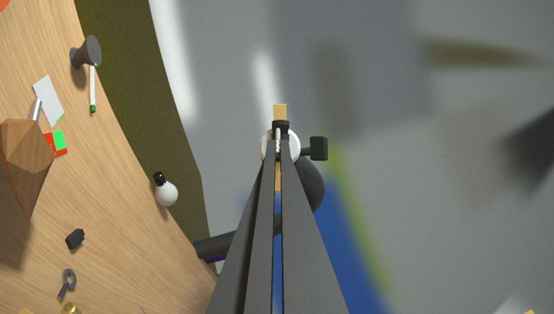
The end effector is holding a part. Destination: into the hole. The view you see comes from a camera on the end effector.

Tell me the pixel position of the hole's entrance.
(277, 128)

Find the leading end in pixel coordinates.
(278, 129)

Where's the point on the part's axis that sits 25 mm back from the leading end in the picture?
(278, 140)

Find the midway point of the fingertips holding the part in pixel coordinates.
(278, 149)

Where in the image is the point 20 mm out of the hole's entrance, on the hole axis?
(277, 127)

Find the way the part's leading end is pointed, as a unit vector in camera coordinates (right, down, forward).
[0.00, -0.39, 0.92]

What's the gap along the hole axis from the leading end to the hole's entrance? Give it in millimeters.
Can't tell exactly from nearly end-on: about 4 to 25 mm. A side view would settle it.

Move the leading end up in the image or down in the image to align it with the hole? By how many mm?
Up, 1 mm

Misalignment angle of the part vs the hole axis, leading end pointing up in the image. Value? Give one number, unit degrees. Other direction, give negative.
18.5
